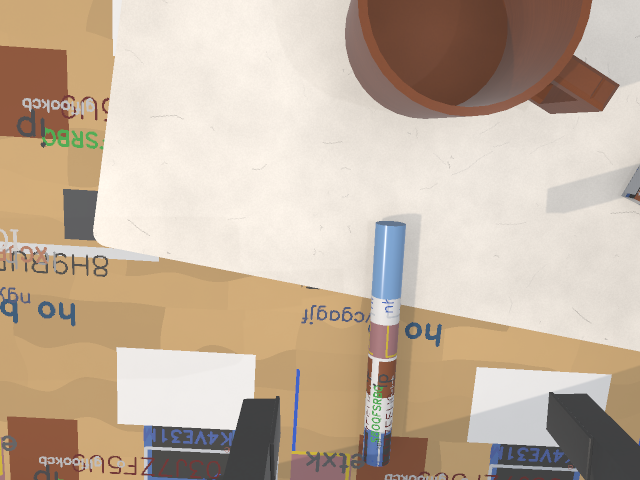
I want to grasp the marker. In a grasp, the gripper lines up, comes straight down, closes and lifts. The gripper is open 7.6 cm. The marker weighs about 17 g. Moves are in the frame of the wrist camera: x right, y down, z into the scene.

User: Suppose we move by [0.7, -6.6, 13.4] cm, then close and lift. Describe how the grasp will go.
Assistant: The fingers miss it, and close on air.

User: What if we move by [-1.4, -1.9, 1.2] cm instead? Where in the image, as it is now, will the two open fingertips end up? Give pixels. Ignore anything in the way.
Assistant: [236, 339] and [484, 335]

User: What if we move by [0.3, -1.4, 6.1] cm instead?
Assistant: [299, 330] and [491, 328]

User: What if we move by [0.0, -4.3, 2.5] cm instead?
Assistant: [285, 259] and [516, 256]
